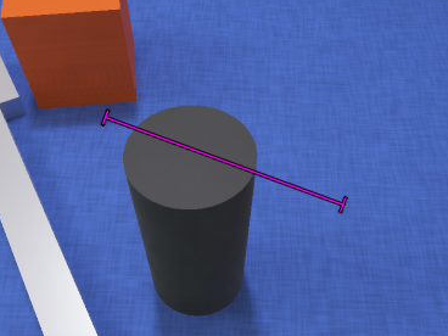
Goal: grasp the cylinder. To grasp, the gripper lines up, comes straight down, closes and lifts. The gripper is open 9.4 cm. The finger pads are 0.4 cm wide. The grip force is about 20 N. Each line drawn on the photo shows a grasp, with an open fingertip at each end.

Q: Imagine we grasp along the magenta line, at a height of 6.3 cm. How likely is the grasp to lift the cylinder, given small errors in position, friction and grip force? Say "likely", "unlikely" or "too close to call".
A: unlikely
